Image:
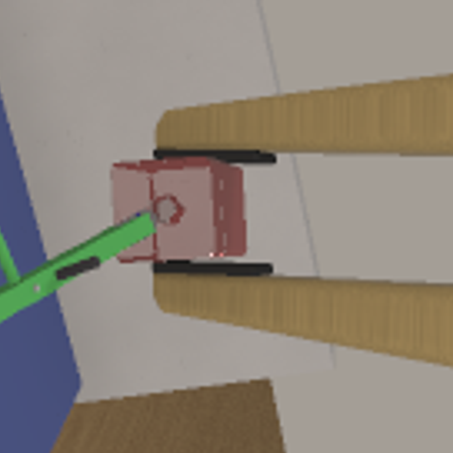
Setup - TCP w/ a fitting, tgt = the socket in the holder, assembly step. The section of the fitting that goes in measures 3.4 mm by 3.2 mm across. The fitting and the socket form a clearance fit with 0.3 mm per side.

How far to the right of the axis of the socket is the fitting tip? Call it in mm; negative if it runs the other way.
0.5

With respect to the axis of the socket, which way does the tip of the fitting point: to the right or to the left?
right

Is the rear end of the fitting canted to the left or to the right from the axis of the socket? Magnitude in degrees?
10° left

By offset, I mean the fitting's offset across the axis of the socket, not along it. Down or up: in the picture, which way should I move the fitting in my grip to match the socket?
up

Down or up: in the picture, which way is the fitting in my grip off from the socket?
down

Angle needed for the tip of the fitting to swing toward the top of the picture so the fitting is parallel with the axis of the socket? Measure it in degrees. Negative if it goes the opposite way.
-14

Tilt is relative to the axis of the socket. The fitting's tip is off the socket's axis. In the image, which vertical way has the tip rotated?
Up

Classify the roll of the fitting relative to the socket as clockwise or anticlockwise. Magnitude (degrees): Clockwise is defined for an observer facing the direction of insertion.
Can't tell exactly from this view: probably between 8° clockwise and 24° anticlockwise. A closer look or another angle would help.

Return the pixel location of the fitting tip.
(149, 219)

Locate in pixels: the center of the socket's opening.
(161, 209)

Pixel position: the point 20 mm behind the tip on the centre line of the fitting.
(78, 259)

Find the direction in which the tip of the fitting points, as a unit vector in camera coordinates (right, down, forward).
[0.48, -0.33, 0.81]

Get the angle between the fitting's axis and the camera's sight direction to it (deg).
28

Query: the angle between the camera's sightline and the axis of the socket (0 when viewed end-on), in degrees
14

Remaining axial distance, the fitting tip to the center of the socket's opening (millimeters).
Can't tell exactly from nearly end-on: roughly 0 to 18 mm. A look from the side would settle it.

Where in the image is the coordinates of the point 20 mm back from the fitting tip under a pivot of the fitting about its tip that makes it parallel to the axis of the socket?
(105, 217)

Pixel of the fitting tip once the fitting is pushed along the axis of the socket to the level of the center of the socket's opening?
(164, 220)

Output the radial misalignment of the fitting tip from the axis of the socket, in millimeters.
1.5
